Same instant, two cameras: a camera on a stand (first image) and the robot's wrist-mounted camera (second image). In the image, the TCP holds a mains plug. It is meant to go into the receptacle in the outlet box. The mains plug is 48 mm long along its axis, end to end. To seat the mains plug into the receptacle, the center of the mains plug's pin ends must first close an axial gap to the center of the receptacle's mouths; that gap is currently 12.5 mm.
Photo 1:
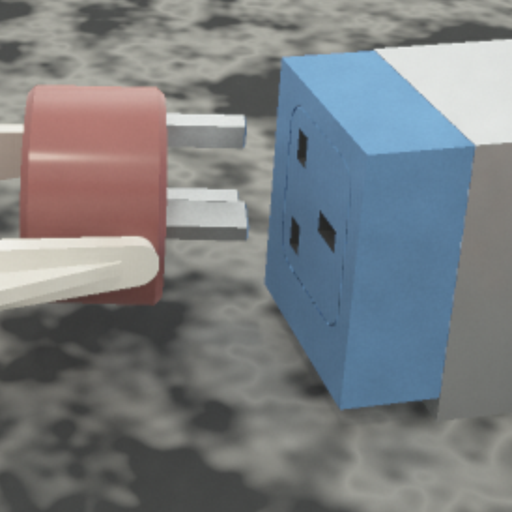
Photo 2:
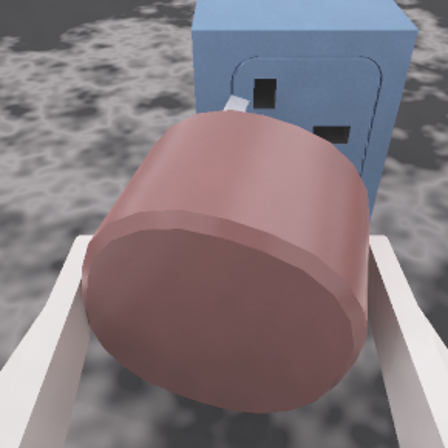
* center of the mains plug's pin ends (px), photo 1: (244, 198)
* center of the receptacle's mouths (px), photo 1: (313, 213)
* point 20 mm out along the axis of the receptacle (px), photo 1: (225, 222)
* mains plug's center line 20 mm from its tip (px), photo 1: (154, 195)
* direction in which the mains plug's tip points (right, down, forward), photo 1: [1.00, 0.02, -0.04]
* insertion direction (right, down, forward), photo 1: [0.98, -0.06, 0.17]
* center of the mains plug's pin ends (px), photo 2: (265, 163)
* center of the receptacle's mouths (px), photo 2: (300, 134)
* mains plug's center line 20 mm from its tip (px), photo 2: (247, 218)
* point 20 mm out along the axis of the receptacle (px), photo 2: (310, 182)
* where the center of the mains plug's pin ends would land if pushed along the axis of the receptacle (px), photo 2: (263, 135)
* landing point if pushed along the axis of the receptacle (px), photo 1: (298, 193)
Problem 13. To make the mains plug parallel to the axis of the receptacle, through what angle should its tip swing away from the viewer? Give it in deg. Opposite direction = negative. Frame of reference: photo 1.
12
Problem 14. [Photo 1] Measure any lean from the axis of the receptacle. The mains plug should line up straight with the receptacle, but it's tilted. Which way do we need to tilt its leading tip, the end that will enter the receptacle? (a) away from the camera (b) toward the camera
a
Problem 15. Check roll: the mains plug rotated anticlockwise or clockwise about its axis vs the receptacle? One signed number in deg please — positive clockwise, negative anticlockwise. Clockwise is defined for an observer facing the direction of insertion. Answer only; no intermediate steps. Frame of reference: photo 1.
13
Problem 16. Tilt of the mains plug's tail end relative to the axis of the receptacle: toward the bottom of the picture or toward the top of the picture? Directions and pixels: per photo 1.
up
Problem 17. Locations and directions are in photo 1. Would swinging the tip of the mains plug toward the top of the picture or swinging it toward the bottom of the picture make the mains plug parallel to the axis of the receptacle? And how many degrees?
7 deg up
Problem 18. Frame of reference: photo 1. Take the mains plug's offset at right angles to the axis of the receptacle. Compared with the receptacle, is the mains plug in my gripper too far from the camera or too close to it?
It's too far from the camera.
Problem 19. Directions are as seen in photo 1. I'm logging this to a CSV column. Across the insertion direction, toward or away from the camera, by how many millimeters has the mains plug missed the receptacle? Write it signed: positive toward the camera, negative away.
-8.1
